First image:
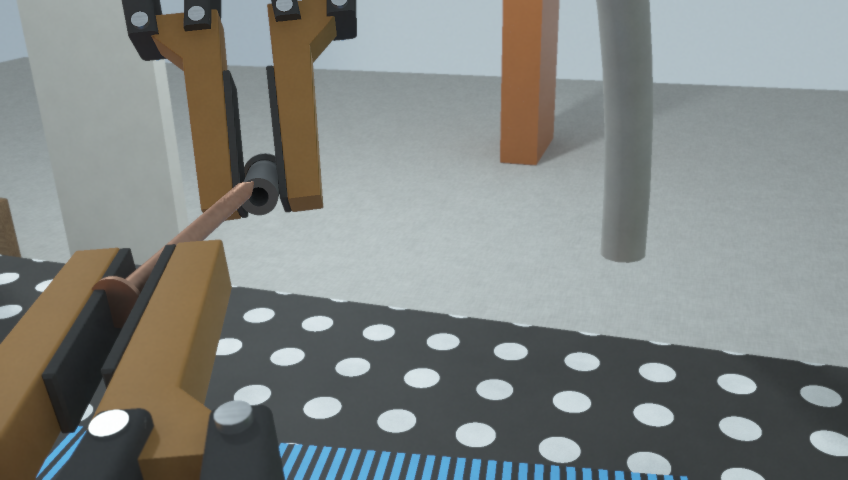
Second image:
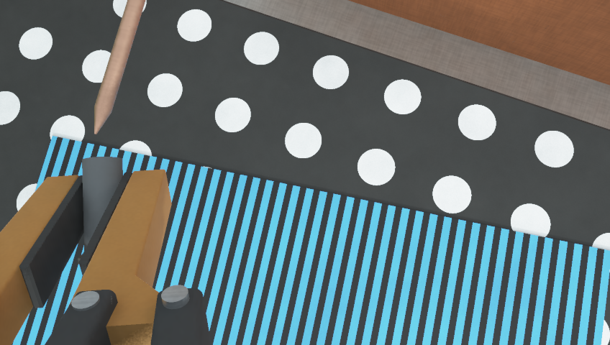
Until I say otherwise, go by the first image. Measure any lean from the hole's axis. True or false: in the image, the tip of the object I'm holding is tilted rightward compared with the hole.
True
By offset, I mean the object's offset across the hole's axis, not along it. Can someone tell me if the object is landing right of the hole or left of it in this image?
It's landing left of it.
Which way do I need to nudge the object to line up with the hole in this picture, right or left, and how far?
Right, 0.6 mm
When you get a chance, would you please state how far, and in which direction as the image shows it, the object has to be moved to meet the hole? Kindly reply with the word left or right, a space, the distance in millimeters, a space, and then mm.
right 0.6 mm
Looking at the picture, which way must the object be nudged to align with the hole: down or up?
Down
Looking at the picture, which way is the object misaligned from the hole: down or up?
Up
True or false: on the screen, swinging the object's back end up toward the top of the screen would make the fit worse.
False
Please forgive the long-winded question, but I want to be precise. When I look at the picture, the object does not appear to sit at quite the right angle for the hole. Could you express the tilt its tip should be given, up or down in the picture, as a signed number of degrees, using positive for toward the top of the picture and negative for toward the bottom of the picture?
-6°
